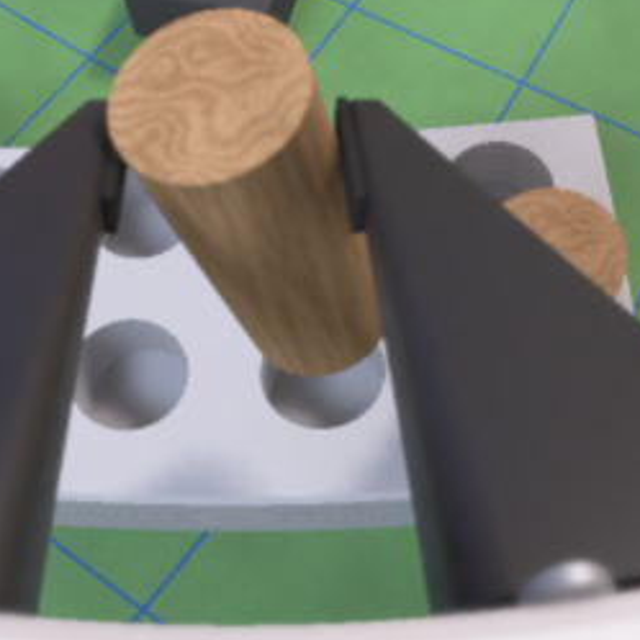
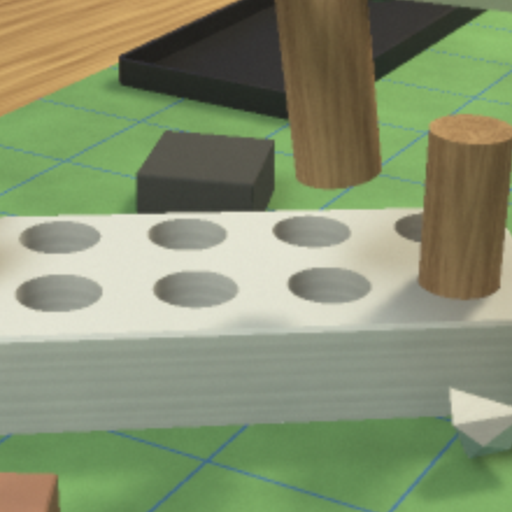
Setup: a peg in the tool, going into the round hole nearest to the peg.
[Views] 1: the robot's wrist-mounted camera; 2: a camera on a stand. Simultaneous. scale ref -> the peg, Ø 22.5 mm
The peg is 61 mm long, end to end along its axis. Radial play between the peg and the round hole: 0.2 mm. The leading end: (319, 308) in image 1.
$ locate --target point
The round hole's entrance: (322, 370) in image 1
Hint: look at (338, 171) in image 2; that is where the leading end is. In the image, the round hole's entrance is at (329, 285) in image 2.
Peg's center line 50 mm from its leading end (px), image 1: (234, 144)
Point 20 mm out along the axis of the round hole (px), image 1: (316, 331)
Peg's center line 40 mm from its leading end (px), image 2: (323, 19)
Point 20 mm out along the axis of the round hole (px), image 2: (331, 216)
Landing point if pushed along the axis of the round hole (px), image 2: (334, 287)
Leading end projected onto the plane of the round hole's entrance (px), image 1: (329, 377)
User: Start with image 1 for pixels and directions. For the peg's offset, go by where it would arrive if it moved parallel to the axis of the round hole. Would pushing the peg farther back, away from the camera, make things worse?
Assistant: No
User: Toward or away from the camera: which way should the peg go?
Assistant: Away from the camera
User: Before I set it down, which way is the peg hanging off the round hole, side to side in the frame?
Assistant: Right
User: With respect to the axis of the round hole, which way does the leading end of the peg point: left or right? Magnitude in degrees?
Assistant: Right, 8°
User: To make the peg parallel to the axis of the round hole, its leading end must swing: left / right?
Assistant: Left
